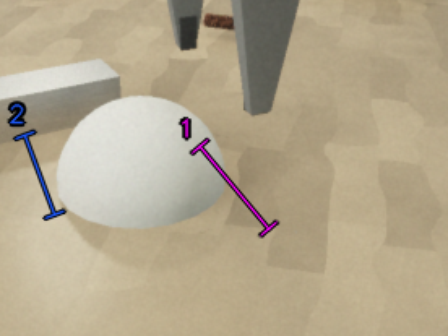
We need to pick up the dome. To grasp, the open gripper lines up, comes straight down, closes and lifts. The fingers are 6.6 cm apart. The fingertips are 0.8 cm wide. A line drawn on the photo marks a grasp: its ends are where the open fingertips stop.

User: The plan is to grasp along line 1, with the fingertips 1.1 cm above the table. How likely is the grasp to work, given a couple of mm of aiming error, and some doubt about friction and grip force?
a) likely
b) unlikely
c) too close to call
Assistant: b
